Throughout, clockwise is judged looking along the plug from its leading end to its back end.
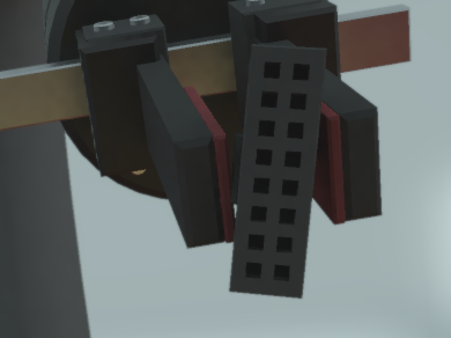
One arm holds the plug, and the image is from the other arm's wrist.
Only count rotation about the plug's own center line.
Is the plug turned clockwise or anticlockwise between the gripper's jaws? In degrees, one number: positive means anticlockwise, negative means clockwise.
-14
